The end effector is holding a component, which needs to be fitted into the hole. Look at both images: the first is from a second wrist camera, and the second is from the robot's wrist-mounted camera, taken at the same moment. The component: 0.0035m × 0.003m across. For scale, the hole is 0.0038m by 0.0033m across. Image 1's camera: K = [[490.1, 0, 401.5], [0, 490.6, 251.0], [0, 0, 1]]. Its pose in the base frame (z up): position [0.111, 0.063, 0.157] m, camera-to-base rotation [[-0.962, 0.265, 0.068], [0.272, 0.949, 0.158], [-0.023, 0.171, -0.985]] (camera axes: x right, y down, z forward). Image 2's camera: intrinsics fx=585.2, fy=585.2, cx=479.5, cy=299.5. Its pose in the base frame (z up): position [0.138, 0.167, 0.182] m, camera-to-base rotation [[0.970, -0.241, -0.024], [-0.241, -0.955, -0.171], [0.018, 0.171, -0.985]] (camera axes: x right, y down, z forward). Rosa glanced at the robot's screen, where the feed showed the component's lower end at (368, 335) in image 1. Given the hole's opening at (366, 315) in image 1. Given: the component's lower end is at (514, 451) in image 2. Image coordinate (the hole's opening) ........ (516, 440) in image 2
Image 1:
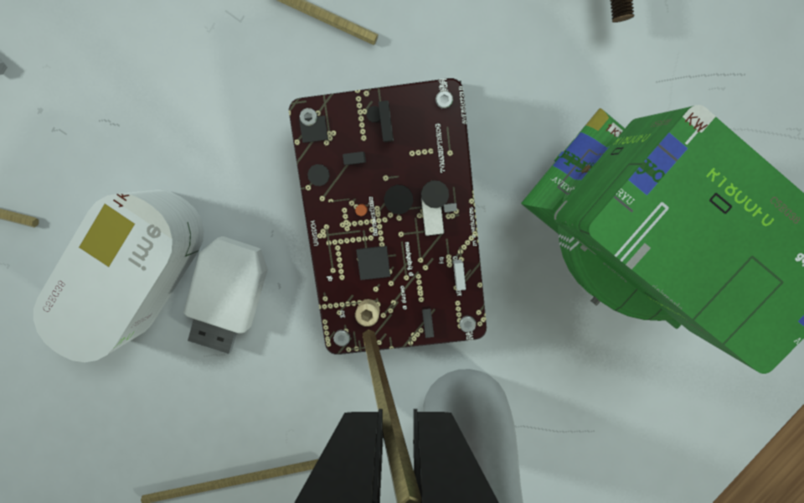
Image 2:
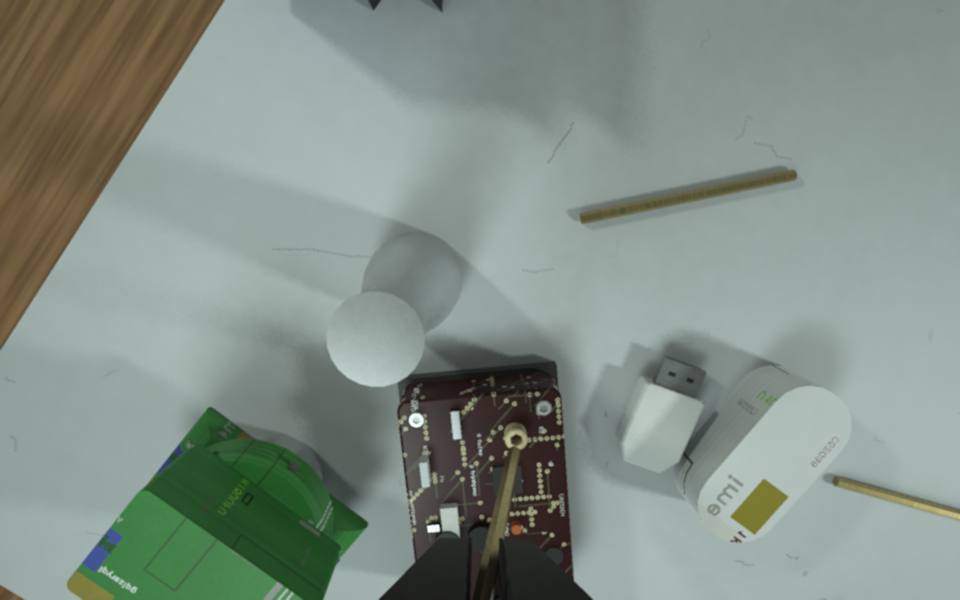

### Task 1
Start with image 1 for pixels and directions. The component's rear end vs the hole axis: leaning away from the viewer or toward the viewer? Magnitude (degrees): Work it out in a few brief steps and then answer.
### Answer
Tip at (368, 335)
50 mm back along its center line: (394, 439)
If it were straight, that would be at (340, 445)
The difference has a component of 17.6 px toward the viewer
At about 5.94 px/mm, that's 17.6 / 5.94 = 3.0 mm
Its rear end leans asin(3.0 / 50) = 3° that way, so its tip points away from the viewer
=> 3 degrees toward
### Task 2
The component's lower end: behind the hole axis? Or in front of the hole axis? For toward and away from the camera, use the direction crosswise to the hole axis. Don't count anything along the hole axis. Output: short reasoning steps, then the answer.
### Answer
Image 1: tip at (368, 335), hole at (366, 315)
Image 2: tip at (514, 451), hole at (516, 440)
Let g be the gap along the axis, d the offset away from image 1's camera, and s the offset to the right in image 1
s ≈ 2.0 mm
In image 1 it looks 4.7 mm out along the axis: 0.31 g + 0.95 d - 0.02 s = 4.7
In image 2 it looks 2.7 mm out along the axis: 0.4 g - 0.8 d - 0.44 s = 2.7
Solving: g = 11.5 mm, d = 1.3 mm
=> behind
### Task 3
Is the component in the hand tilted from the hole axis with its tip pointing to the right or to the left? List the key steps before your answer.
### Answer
Tip at (368, 335)
50 mm back along its center line: (394, 439)
If it were straight, that would be at (340, 445)
The difference has a component of 50.3 px to the right
At about 6.45 px/mm, that's 50.3 / 6.45 = 7.8 mm
Its rear end leans asin(7.8 / 50) = 9° that way, so its tip points to the left
=> left
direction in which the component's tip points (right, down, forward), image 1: [-0.14, -0.16, 0.98]
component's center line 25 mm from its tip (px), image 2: (503, 500)
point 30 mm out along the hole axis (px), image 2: (526, 493)
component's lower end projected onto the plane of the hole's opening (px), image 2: (511, 434)
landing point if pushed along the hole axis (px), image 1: (372, 321)
